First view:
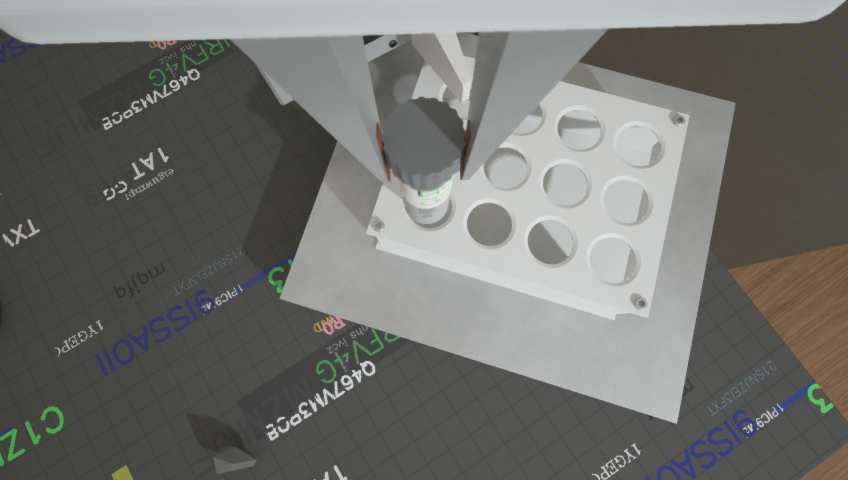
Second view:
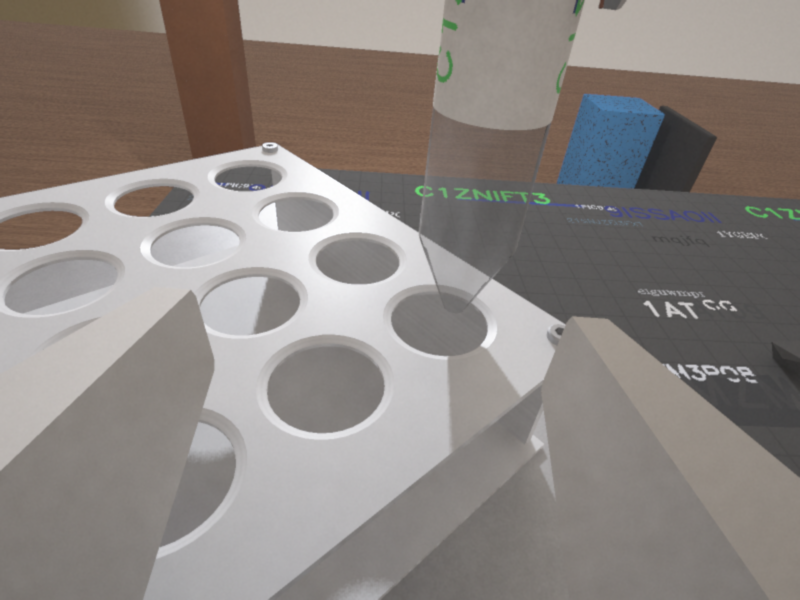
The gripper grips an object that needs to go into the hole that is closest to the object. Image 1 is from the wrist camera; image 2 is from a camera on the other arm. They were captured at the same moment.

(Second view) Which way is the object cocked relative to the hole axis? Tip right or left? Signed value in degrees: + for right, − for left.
0
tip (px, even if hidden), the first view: x=426, y=212
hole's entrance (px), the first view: x=429, y=206
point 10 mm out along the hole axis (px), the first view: x=429, y=200
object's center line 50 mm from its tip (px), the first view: x=425, y=181
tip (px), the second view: x=454, y=306
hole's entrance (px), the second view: x=440, y=318
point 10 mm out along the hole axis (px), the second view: x=445, y=286
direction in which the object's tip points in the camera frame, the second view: [-0.07, 0.78, 0.62]
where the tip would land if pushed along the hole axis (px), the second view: x=453, y=311
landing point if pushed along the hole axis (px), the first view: x=426, y=213
